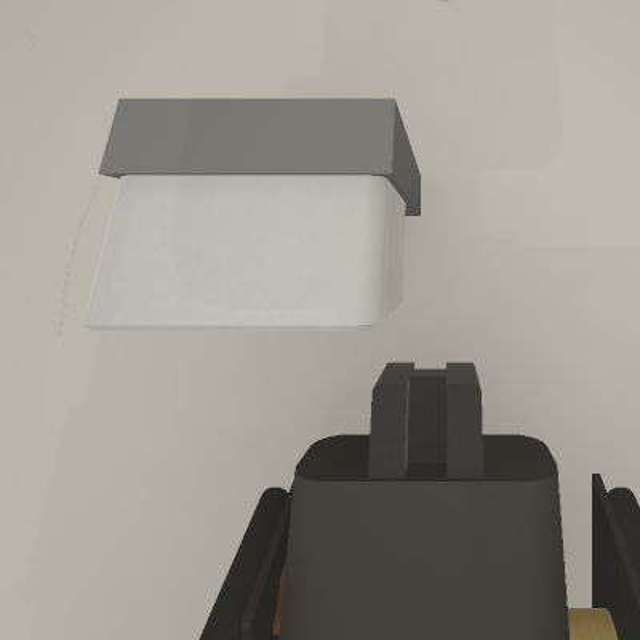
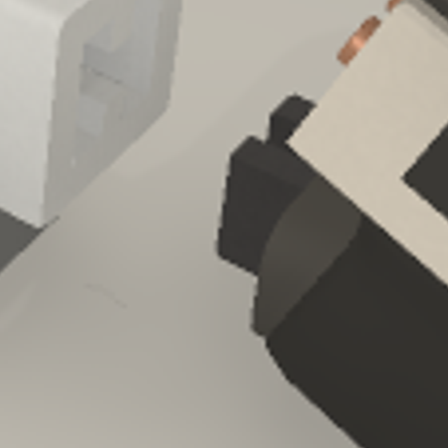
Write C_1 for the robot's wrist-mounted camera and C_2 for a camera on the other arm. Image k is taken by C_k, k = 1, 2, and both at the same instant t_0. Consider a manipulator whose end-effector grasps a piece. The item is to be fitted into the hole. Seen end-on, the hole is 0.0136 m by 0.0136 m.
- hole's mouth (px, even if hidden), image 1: [275, 314]
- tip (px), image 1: [429, 372]
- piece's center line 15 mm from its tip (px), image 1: [427, 526]
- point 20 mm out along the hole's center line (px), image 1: [242, 584]
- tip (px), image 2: [252, 172]
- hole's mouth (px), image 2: [118, 70]
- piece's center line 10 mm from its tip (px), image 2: [344, 216]
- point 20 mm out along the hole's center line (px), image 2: [315, 161]
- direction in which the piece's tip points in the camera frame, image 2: [-0.81, -0.34, 0.49]
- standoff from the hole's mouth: 8.2 mm
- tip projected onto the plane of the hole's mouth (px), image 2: [179, 138]
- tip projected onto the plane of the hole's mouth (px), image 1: [429, 299]
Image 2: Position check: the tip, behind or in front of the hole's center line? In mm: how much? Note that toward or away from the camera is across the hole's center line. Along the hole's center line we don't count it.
22.2 mm behind
